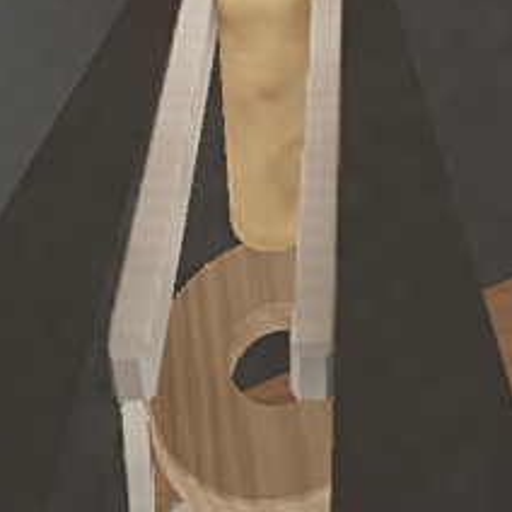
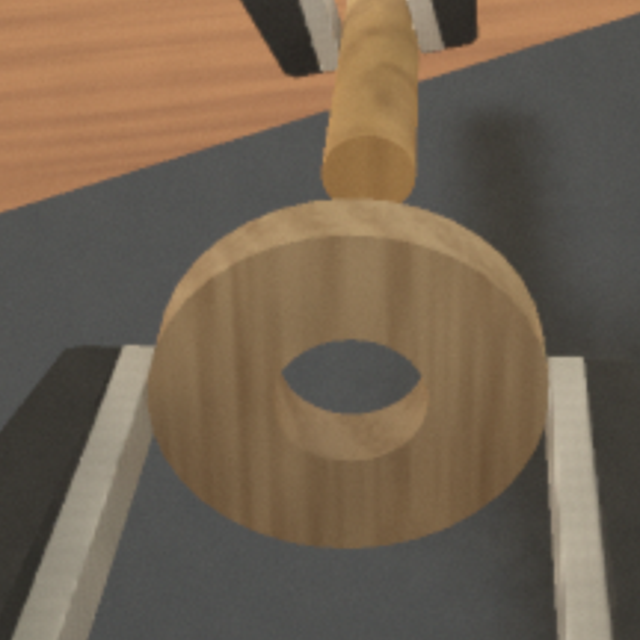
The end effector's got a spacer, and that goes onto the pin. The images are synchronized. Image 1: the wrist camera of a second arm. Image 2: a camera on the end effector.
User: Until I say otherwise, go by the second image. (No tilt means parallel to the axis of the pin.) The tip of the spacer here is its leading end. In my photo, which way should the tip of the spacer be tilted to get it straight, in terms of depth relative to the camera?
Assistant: Toward the camera
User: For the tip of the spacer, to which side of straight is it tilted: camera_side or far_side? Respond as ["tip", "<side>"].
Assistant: ["tip", "far_side"]
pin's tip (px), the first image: (274, 210)
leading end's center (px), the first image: (278, 351)
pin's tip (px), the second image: (368, 175)
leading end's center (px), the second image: (353, 356)
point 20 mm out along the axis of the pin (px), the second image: (354, 341)
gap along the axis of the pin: 2.07 cm
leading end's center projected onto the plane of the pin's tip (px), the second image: (368, 181)
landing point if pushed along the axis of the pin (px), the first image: (272, 204)
